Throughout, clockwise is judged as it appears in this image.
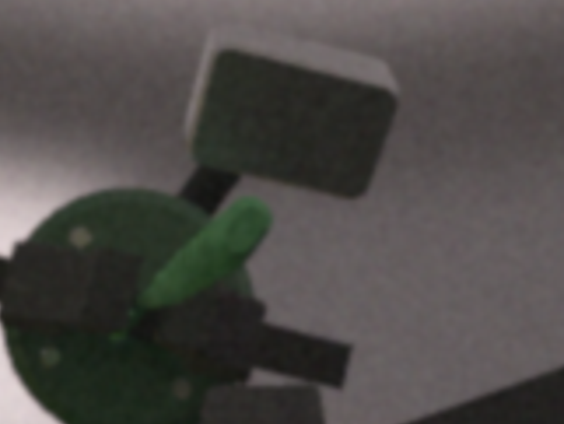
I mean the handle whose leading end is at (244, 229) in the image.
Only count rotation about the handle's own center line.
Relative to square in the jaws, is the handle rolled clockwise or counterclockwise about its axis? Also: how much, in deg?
clockwise, 23°
